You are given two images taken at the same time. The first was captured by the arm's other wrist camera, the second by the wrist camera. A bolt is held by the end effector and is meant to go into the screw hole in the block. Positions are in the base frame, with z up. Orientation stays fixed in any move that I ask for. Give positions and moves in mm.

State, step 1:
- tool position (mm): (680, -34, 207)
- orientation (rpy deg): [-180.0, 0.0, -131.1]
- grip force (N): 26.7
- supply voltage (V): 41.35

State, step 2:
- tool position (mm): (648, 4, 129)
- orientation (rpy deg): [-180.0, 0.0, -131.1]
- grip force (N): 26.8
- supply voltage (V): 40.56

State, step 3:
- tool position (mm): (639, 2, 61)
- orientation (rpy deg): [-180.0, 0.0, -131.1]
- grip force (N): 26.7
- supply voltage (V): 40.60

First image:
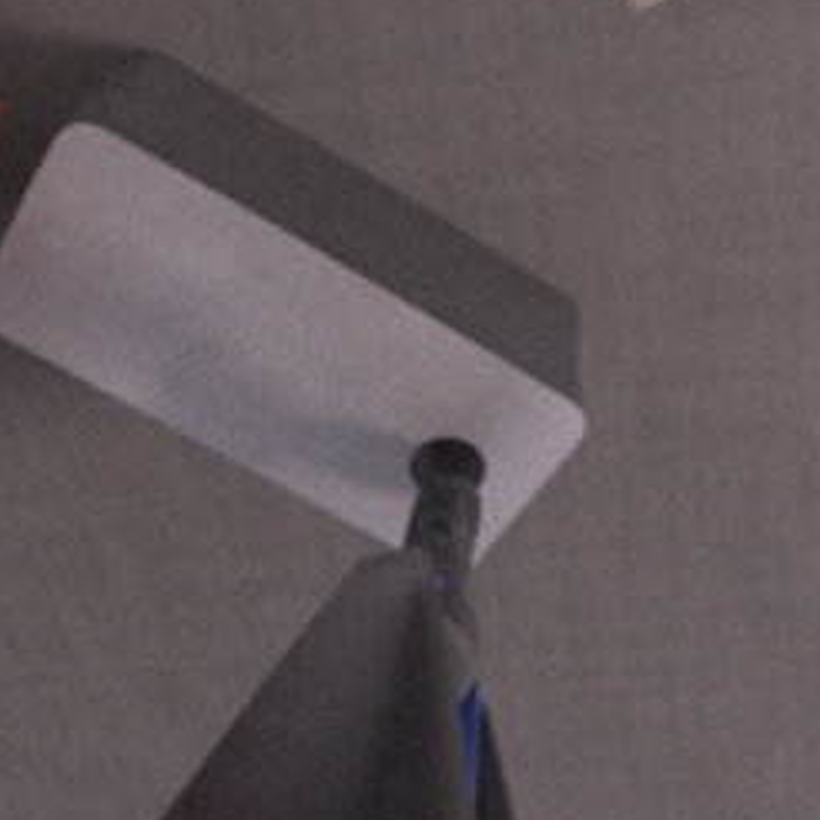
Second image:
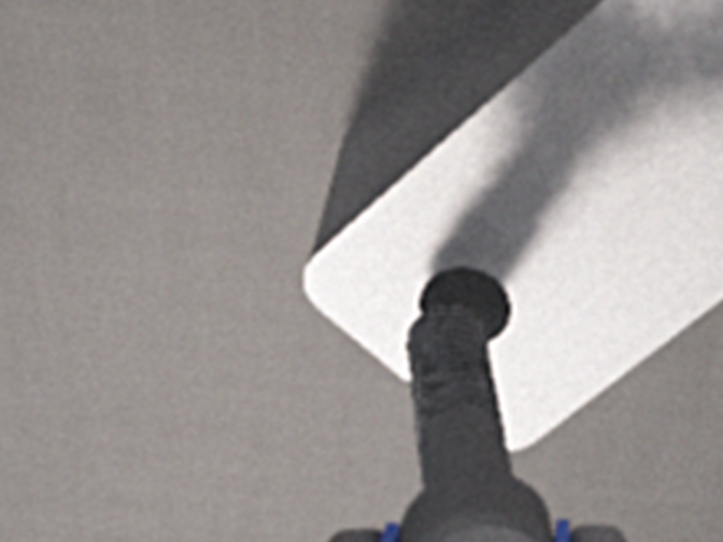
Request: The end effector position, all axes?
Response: (639, 2, 61)
